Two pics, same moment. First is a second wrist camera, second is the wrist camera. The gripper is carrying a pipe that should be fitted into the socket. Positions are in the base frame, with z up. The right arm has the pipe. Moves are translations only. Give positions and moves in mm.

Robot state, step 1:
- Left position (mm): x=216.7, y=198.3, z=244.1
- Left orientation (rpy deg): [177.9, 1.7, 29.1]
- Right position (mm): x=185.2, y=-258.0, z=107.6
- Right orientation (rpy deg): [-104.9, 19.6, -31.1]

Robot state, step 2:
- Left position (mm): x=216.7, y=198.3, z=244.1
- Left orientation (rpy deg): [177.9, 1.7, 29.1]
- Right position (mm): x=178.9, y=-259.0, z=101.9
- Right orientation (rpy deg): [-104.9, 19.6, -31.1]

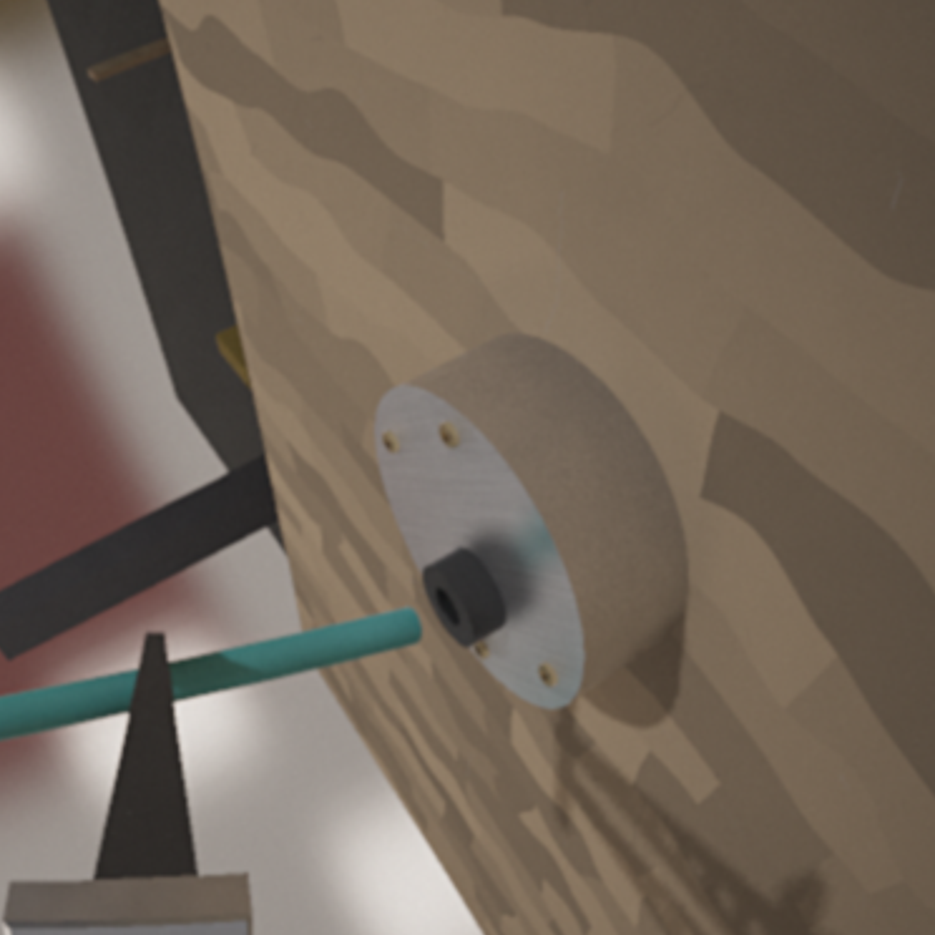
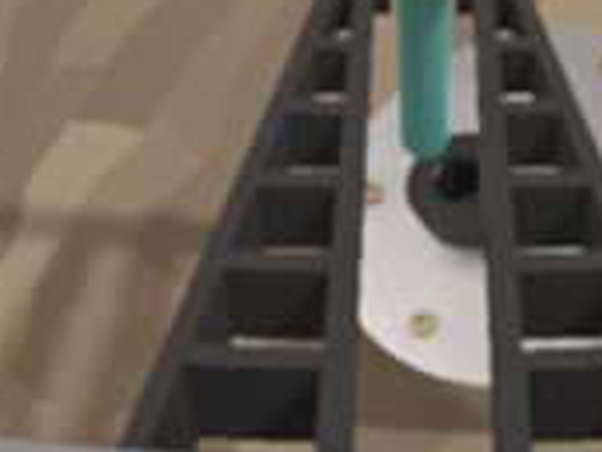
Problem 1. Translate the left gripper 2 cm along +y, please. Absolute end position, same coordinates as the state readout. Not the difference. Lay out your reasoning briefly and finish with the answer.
Now at x=216.7, y=198.3, z=244.1
Move by x=0.0, y=20.0, z=0.0
x: 216.7 + 0.0 = 216.7
y: 198.3 + 20.0 = 218.3
z: 244.1 + 0.0 = 244.1
Final answer: x=216.7, y=218.3, z=244.1
